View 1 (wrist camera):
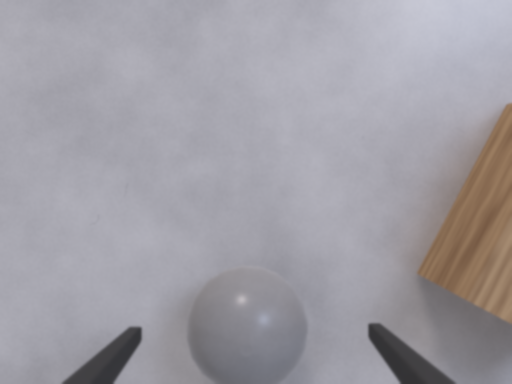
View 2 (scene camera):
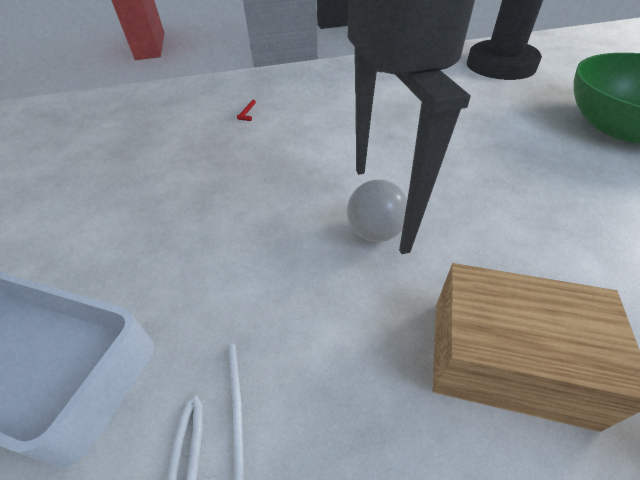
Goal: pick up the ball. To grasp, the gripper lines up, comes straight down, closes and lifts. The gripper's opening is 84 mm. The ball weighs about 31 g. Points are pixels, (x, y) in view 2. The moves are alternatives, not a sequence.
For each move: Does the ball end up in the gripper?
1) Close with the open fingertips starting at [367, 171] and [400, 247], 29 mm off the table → Yes
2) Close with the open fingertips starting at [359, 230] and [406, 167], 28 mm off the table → Yes
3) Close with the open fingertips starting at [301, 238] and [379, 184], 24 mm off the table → No
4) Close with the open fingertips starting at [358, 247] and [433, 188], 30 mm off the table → No
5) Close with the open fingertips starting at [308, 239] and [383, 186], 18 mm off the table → No
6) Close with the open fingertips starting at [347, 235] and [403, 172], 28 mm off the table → Yes
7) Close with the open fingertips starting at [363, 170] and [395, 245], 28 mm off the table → Yes
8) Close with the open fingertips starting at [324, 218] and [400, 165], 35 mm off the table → No
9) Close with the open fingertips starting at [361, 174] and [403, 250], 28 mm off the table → Yes
